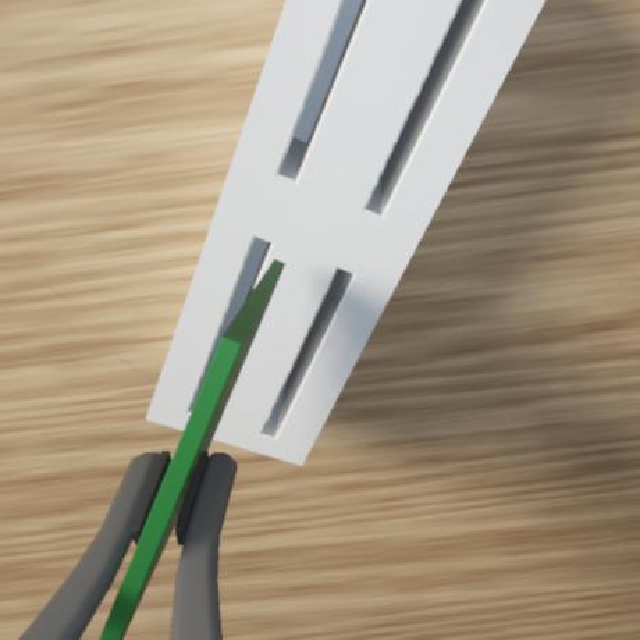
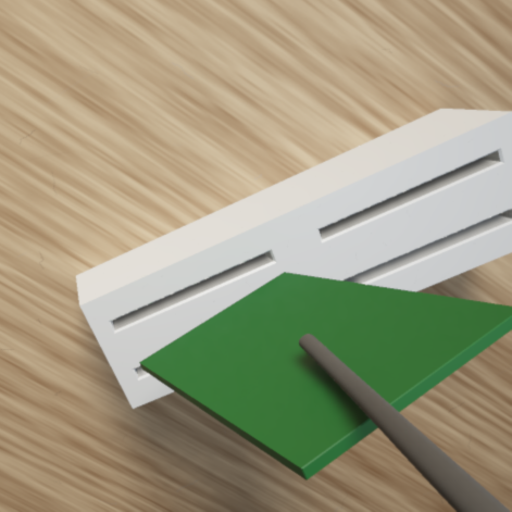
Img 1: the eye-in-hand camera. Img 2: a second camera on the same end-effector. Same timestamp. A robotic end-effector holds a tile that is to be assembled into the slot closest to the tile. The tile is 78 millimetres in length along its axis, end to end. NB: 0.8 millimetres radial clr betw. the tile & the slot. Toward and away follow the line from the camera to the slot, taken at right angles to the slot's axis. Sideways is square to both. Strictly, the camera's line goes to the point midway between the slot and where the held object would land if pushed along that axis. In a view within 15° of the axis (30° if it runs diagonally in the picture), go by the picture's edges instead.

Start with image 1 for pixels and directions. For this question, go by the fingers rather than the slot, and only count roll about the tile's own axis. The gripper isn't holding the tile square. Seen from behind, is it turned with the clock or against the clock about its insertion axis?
It's turned with the clock.
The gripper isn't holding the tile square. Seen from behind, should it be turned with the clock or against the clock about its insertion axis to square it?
It should be turned against the clock.
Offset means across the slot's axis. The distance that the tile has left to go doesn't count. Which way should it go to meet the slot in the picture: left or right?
Left
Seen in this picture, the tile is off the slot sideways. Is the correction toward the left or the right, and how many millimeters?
Toward the left, 5.0 mm
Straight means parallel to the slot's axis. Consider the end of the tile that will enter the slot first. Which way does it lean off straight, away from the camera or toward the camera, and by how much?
Away from the camera, 20°
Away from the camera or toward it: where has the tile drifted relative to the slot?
Toward it
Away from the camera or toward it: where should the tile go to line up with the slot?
Away from it
